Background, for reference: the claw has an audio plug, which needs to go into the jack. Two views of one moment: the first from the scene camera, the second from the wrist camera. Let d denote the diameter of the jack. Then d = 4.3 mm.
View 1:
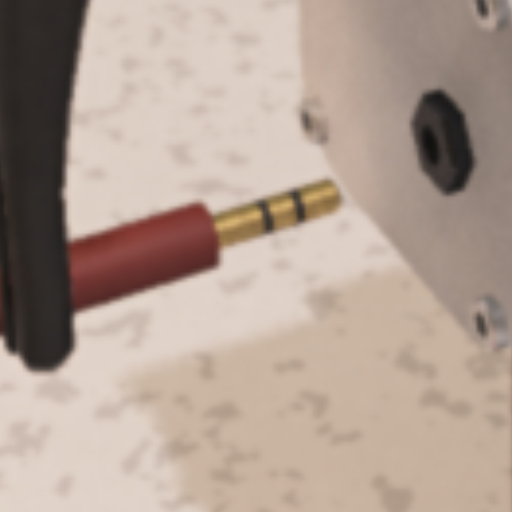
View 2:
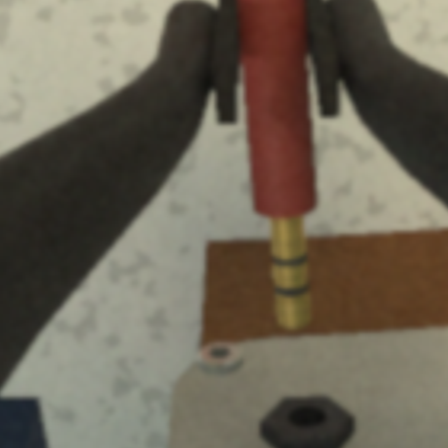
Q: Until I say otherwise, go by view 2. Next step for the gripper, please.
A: Shift the audio plug 1 mm to the right and 2 mm toward the viewer. Then push it straight in.
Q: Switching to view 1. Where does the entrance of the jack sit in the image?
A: [430, 145]
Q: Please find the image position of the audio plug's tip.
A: [336, 193]
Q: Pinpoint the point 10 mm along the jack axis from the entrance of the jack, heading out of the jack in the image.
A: [341, 169]
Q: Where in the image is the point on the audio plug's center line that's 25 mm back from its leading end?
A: [101, 268]
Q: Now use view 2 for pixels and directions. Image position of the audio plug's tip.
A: [295, 323]
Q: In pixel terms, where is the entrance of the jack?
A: [307, 416]
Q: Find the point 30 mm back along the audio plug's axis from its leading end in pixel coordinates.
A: [274, 56]
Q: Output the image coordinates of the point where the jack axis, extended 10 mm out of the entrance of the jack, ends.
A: [303, 340]
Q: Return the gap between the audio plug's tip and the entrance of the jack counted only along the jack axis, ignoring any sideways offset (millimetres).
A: 11 mm
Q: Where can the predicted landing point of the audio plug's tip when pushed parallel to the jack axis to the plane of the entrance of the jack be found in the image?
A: [299, 406]
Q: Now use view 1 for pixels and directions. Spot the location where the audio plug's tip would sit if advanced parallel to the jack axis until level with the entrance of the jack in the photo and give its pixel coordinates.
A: [434, 166]
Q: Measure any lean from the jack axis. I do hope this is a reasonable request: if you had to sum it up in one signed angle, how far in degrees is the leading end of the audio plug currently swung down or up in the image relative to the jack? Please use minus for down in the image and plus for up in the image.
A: +2°
